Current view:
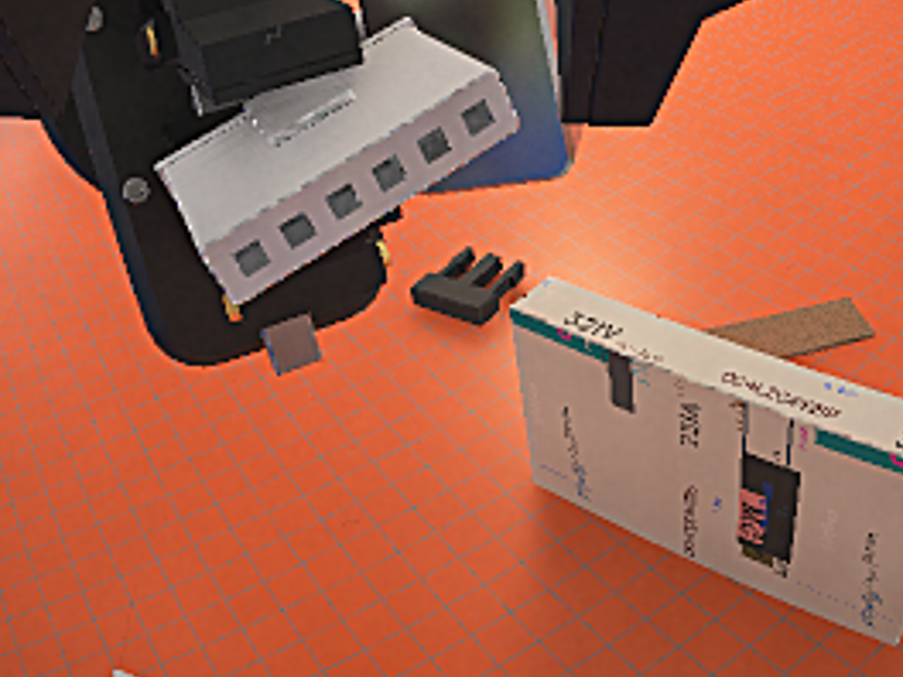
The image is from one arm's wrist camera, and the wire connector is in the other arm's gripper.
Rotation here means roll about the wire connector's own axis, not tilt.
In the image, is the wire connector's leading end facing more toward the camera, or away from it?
toward

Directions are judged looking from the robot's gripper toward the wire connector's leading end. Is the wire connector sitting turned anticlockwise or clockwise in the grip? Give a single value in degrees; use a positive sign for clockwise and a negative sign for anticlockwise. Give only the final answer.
+15

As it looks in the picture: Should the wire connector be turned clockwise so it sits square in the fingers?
yes

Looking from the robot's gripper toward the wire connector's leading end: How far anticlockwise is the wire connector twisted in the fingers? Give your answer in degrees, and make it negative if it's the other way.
-15

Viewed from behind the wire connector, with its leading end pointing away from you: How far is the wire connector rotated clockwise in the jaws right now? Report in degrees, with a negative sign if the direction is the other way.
+15
